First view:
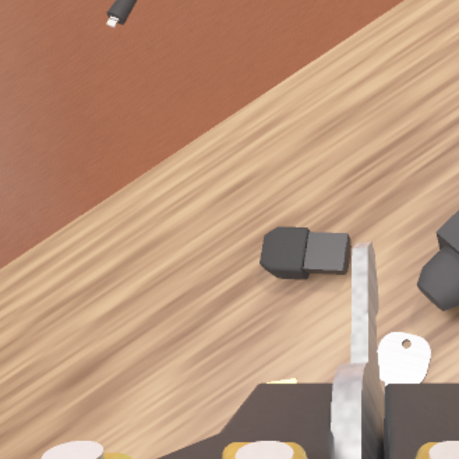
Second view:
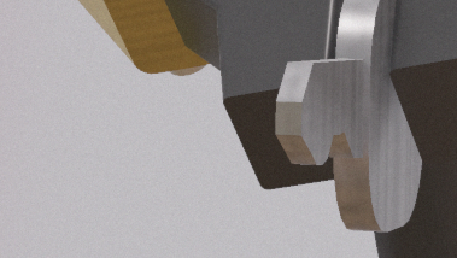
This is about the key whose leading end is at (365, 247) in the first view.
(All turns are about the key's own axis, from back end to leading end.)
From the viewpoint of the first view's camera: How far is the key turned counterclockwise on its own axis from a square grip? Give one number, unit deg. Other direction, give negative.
11
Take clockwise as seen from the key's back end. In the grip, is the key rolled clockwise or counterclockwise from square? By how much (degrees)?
11° counterclockwise
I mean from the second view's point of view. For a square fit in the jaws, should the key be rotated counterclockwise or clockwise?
counterclockwise
